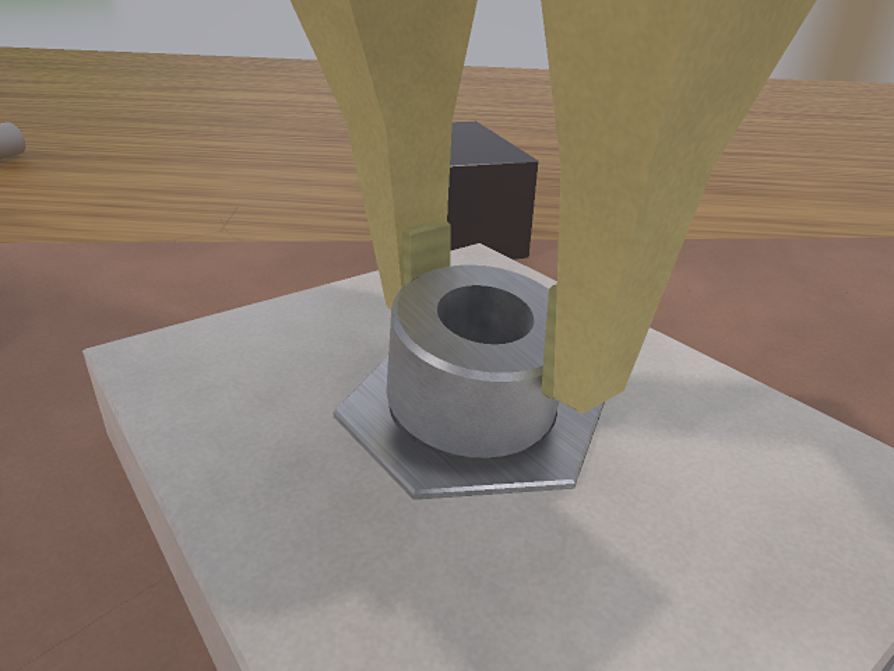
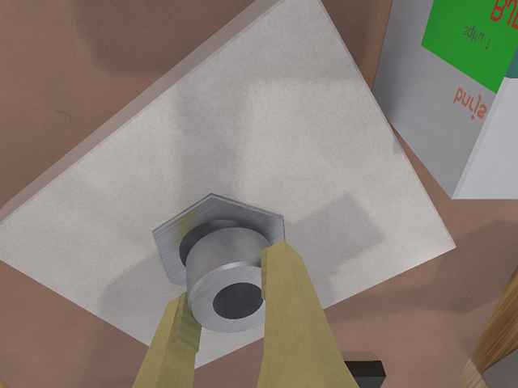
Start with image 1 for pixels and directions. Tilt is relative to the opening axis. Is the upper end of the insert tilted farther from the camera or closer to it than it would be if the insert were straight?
closer
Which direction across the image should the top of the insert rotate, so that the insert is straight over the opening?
Left
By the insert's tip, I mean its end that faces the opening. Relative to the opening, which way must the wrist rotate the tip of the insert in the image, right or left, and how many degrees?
Right, 5 degrees
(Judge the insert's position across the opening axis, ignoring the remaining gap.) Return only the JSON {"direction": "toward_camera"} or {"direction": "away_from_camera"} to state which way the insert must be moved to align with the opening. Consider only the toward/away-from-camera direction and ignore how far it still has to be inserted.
{"direction": "away_from_camera"}
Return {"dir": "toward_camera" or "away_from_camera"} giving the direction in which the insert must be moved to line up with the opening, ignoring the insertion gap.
{"dir": "away_from_camera"}
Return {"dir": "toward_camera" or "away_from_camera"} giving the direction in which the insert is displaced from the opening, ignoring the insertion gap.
{"dir": "toward_camera"}
